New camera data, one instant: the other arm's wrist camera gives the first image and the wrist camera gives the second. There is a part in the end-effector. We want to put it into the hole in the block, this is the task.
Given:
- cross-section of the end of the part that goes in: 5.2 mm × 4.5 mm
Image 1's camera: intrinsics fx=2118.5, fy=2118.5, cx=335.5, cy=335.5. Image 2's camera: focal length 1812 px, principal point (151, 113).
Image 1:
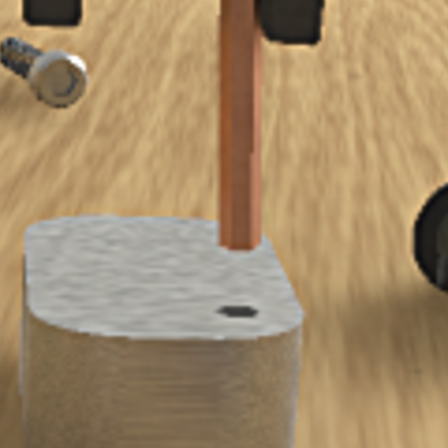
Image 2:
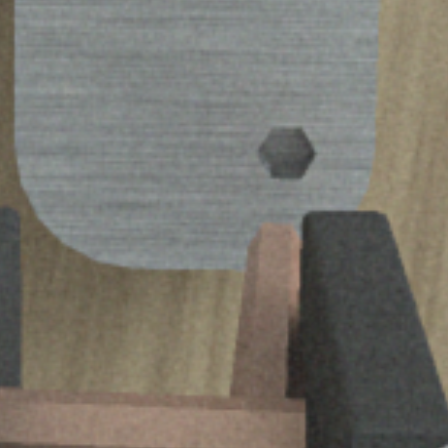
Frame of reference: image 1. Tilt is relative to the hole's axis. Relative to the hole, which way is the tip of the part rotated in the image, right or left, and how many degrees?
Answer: Right, 3 degrees
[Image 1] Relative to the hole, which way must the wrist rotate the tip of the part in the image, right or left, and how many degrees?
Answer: Left, 3 degrees
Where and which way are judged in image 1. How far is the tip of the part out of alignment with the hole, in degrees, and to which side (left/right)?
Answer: 3 degrees, right
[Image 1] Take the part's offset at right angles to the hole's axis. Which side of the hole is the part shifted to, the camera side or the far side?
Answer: The camera side, 6.7 mm.
